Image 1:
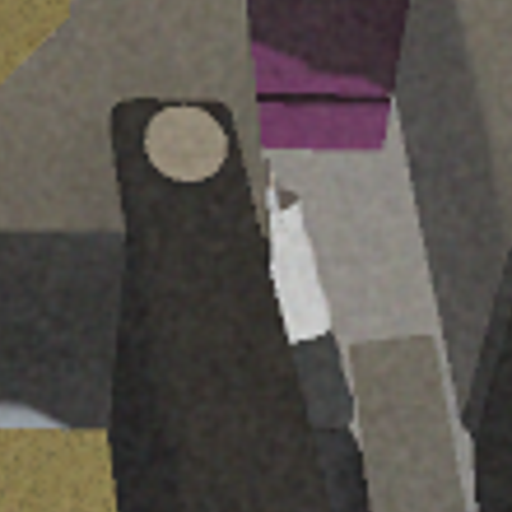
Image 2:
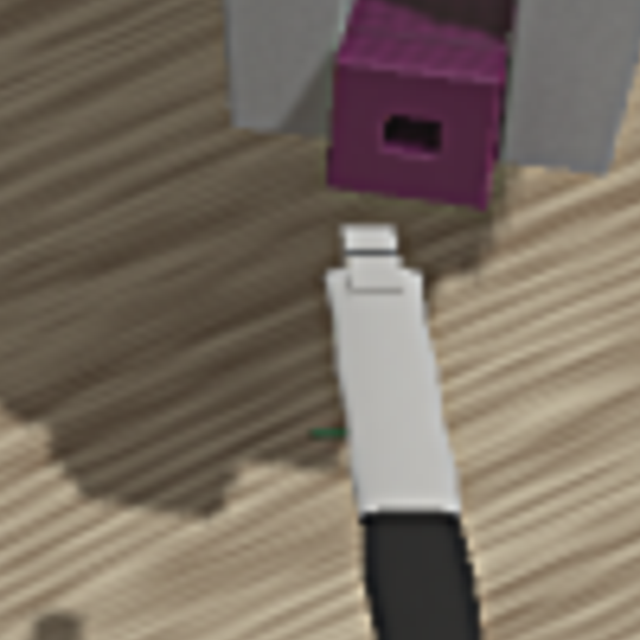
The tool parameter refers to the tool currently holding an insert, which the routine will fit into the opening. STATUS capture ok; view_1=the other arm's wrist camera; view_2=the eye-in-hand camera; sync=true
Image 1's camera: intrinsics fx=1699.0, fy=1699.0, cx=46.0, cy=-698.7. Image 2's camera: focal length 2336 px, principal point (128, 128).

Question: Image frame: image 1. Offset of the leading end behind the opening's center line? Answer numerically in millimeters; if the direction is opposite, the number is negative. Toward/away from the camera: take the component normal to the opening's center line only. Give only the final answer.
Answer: 1.5
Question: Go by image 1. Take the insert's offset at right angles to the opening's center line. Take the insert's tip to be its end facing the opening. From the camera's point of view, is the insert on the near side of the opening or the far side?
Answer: The far side.
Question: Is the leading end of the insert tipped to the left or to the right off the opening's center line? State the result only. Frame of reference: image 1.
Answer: left
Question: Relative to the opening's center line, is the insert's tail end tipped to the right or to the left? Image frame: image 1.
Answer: right
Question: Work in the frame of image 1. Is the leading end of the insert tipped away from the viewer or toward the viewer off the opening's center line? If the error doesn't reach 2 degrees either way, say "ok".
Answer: toward
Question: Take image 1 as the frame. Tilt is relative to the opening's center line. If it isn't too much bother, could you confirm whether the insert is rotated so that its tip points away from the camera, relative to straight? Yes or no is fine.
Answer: No
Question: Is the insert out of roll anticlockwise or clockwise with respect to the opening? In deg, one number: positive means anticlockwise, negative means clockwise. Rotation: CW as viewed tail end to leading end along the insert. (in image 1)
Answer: 0
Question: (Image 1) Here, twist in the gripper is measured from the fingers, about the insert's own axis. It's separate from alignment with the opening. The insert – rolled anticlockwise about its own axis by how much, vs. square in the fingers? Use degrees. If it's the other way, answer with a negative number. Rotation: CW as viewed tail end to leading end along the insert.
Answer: 0
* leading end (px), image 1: (248, 176)
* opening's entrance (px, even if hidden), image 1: (285, 84)
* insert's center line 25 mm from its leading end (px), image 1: (289, 311)
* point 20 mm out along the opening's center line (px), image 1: (263, 247)
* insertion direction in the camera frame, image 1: [0.02, -0.89, -0.46]
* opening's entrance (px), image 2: (411, 136)
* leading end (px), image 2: (366, 239)
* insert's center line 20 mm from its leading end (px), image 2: (395, 425)
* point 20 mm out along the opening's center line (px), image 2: (378, 262)
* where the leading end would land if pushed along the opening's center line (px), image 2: (389, 155)
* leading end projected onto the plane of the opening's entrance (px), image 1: (262, 63)
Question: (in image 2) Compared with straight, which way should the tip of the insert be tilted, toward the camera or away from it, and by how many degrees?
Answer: Away from the camera, 7°
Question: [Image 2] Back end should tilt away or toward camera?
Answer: toward
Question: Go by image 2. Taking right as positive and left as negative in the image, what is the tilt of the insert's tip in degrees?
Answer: -15°
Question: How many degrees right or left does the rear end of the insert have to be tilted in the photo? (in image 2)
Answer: 15° left.
